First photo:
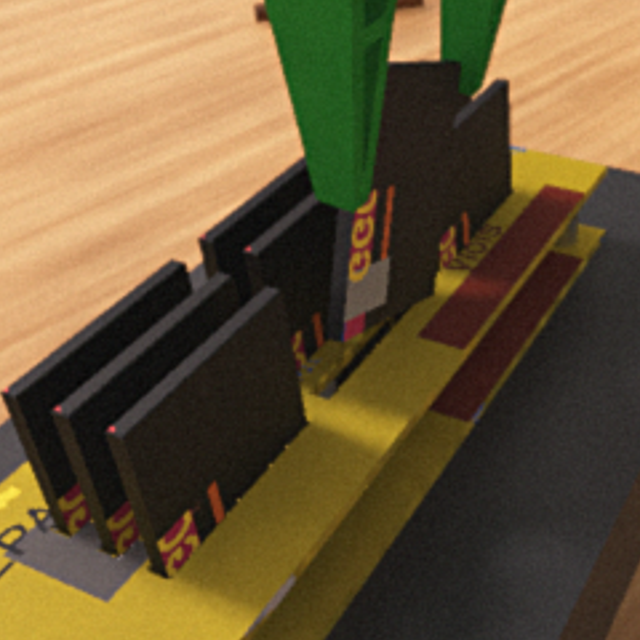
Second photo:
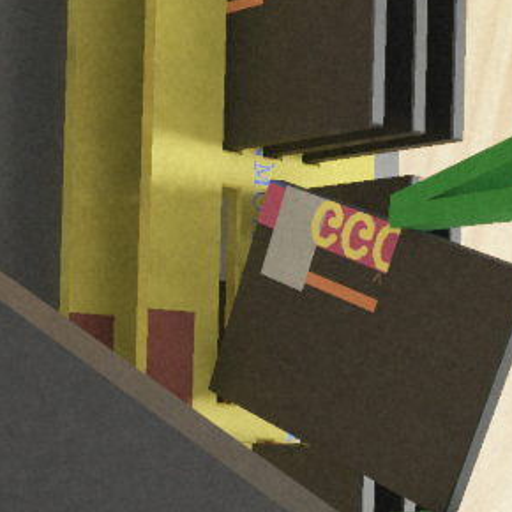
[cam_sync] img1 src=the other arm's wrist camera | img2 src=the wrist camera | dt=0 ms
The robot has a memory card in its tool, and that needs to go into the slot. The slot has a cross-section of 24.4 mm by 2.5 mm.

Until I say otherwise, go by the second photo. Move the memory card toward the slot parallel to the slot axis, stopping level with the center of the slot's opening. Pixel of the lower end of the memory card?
x=211, y=288

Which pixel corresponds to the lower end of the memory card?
x=244, y=286

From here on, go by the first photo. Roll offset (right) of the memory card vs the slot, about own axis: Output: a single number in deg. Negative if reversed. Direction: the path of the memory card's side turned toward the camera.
2

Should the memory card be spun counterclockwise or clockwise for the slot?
Clockwise

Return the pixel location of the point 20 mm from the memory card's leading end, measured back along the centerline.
x=401, y=161

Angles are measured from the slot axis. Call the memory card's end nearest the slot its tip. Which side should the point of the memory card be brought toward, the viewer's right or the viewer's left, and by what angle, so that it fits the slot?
The viewer's right, 12°

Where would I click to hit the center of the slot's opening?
x=372, y=336

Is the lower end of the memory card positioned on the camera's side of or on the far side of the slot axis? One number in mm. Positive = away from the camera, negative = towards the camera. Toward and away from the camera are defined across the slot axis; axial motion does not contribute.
-2

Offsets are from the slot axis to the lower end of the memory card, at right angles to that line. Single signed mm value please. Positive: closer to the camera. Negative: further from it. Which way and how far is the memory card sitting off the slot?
2

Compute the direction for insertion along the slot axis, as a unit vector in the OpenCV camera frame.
[0.01, 0.83, 0.56]

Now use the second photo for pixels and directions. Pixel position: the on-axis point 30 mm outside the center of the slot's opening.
x=469, y=281

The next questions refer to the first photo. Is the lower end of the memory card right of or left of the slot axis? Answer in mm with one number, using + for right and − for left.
2

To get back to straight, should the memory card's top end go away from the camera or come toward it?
Toward

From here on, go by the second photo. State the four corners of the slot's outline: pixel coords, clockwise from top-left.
x=223, y=185, x=239, y=187, x=233, y=404, x=217, y=403

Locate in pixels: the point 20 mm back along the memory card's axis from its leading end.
x=389, y=352

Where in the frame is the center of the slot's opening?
x=228, y=295

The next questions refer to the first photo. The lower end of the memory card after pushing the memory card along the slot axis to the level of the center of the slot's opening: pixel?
x=388, y=344

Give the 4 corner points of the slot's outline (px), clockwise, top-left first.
x=411, y=282, x=427, y=286, x=328, y=397, x=311, y=392

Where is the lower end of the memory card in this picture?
x=384, y=315

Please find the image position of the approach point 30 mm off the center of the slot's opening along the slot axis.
x=346, y=132

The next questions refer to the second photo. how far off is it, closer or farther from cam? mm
closer, 3 mm

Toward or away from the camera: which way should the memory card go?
Away from the camera

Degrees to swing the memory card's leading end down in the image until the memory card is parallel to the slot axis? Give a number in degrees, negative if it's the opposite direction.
22
